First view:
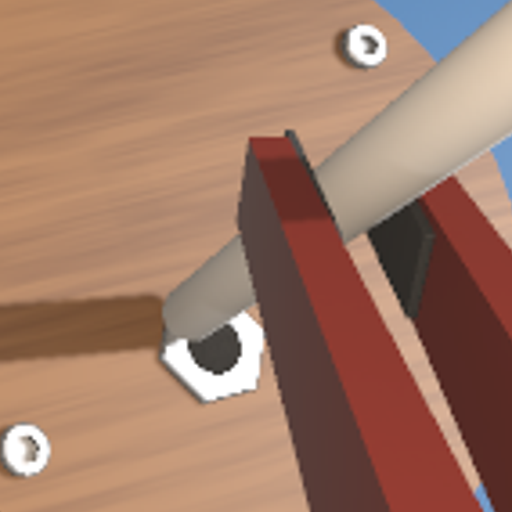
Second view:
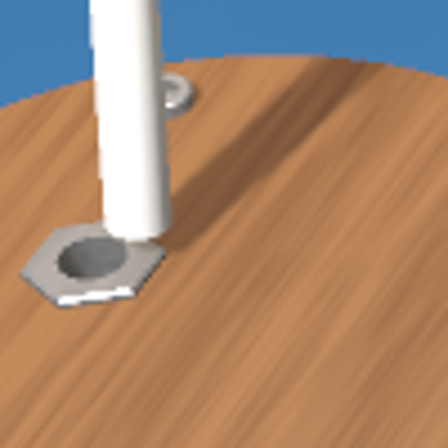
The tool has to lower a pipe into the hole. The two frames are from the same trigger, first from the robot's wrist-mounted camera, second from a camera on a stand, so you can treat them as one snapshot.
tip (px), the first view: (189,313)
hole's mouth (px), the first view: (214,344)
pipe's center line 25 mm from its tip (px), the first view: (236,277)
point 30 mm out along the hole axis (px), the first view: (312,312)
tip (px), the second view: (138,222)
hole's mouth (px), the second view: (92,258)
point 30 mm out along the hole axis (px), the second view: (41,14)
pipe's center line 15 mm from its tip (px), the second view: (130,93)
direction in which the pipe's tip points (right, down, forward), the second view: [-0.02, 0.81, 0.59]
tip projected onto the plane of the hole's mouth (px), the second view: (143,246)
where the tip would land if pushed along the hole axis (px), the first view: (181,317)
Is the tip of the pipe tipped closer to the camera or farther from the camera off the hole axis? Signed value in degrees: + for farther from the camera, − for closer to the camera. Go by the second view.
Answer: -4
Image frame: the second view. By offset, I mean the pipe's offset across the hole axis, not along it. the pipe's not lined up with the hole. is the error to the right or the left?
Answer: to the right
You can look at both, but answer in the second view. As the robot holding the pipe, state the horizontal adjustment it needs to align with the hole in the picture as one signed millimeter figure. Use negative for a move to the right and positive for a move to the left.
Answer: +5.3 mm
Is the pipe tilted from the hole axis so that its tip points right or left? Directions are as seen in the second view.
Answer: left
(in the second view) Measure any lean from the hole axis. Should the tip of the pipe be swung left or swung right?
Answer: It should be swung right.
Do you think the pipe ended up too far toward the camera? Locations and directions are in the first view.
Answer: Yes
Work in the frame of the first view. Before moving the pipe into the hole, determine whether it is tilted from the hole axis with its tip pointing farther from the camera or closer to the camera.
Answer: farther
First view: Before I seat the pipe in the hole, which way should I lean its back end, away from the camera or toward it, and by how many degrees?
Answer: Away from the camera, by 7 degrees.
